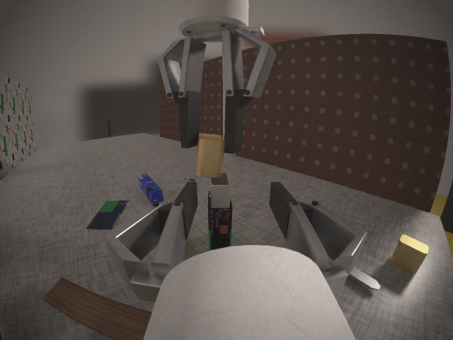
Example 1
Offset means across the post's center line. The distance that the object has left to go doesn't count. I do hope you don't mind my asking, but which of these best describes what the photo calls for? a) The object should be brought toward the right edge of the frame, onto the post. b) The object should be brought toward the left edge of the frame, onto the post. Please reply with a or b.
a

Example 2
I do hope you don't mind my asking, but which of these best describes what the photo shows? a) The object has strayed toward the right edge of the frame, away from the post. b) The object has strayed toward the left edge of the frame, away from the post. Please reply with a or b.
b

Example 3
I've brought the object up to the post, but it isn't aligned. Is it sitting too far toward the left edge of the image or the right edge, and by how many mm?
The left edge, 11 mm

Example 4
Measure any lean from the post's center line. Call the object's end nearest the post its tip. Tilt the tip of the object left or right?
Right

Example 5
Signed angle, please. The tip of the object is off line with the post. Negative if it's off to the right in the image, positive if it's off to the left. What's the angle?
6°

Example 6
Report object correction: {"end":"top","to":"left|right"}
{"end":"top","to":"left"}

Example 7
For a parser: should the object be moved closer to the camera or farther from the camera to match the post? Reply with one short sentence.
It should be moved closer to the camera.

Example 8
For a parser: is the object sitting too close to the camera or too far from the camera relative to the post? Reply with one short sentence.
It is too far from the camera.
